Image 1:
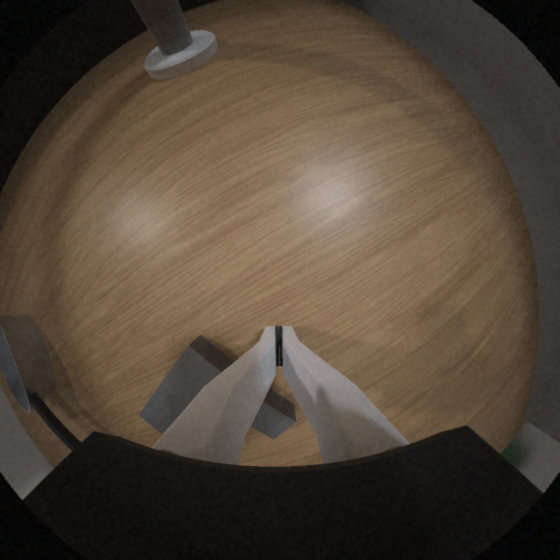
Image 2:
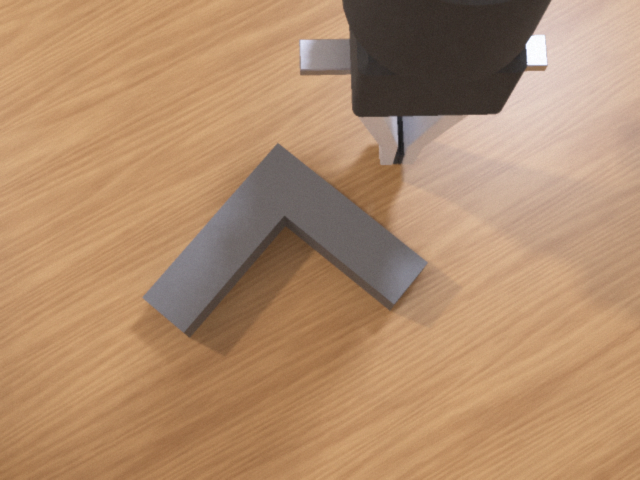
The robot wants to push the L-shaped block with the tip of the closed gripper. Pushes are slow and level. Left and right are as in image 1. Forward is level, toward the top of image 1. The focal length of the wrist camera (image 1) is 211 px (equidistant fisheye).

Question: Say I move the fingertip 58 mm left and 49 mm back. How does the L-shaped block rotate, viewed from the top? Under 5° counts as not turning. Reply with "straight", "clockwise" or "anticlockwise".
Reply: straight

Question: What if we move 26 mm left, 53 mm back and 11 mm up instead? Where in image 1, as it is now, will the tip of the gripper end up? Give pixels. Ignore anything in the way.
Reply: [242, 412]
